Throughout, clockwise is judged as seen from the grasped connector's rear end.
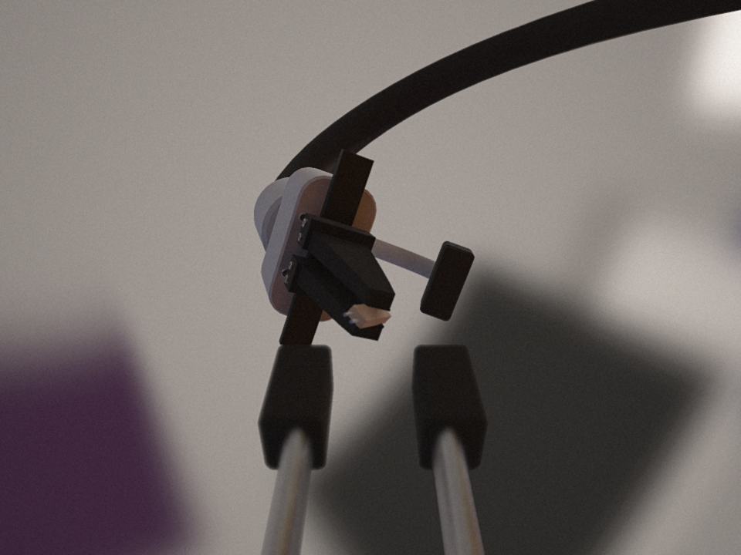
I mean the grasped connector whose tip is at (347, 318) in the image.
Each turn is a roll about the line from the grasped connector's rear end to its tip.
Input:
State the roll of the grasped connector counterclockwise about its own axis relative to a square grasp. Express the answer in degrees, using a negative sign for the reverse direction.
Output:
21
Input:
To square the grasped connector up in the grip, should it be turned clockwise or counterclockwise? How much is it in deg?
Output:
clockwise, 21 degrees
